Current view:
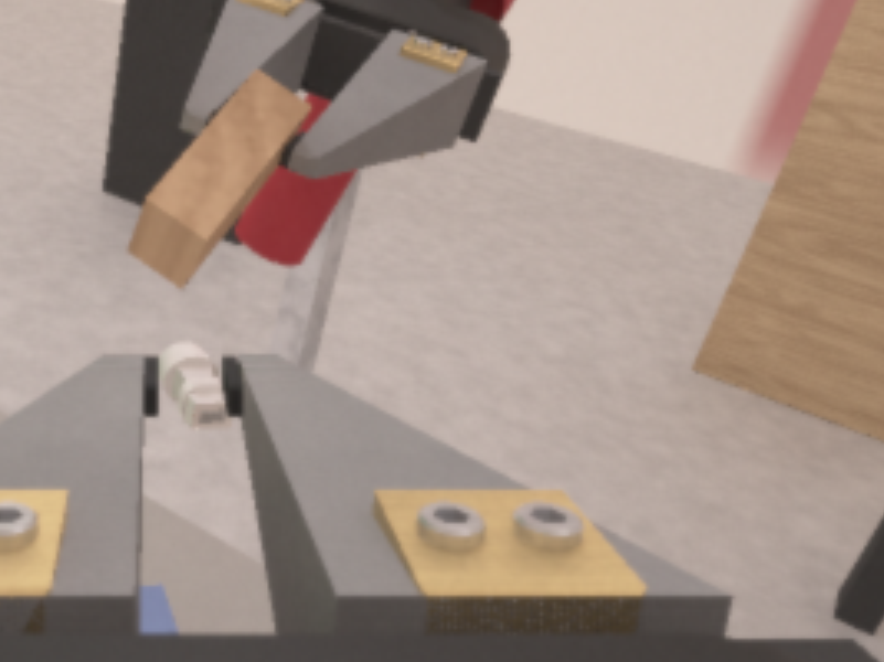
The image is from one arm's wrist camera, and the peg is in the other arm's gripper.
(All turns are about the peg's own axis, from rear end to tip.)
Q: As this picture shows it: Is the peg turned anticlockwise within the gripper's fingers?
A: No
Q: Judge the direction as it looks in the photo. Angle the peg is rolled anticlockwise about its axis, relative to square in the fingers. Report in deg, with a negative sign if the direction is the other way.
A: -14.0
